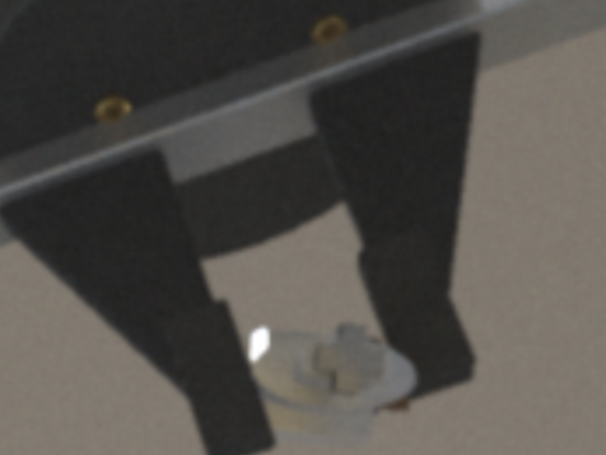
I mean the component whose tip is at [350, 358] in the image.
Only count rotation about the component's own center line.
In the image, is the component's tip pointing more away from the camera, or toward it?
Toward

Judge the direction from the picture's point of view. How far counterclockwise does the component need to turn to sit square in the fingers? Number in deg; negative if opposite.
24
